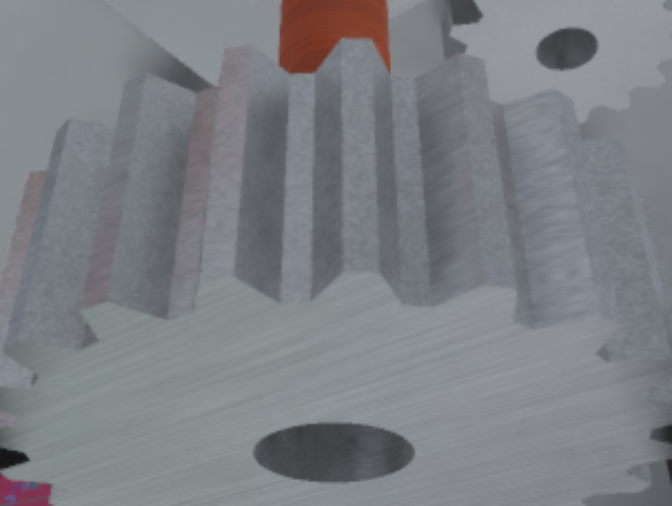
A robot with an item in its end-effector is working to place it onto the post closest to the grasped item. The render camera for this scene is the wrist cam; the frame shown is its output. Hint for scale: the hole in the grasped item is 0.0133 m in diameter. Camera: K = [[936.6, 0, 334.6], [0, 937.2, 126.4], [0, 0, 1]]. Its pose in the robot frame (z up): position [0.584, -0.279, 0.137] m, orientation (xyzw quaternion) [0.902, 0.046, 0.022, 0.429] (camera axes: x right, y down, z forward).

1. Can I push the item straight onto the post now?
Yes. It's lined up and straight, so push it straight on.

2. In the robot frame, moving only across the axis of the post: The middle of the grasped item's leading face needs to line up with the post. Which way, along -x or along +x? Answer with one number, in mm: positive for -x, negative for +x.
0.0

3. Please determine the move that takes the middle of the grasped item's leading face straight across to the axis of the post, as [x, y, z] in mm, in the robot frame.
[0.0, -0.2, 0.0]

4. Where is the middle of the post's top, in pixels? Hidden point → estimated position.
(334, 79)

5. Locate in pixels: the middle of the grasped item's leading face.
(334, 253)

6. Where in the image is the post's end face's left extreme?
(289, 79)

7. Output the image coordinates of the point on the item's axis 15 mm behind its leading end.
(333, 404)

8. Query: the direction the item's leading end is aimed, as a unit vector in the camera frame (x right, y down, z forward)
[0.00, -0.77, 0.64]

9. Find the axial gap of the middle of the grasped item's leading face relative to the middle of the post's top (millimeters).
22.6 mm

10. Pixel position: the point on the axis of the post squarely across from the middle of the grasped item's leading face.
(334, 255)

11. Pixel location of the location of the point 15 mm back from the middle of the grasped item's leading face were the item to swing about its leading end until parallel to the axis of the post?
(333, 405)

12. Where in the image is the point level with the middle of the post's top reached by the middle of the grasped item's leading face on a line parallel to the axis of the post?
(334, 78)
